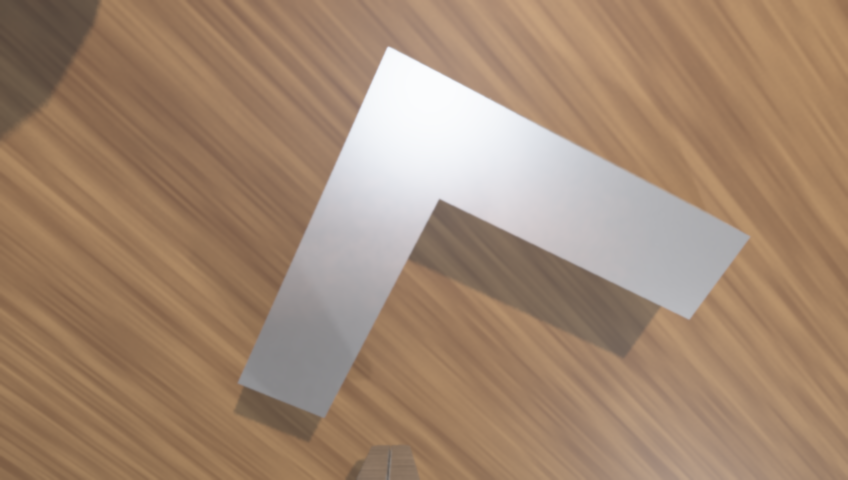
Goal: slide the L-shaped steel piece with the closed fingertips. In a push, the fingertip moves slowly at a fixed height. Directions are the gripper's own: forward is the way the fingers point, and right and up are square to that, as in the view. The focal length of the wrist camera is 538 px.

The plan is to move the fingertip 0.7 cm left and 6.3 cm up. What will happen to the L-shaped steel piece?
It slides, and turns clockwise by about 30° (seen from above).
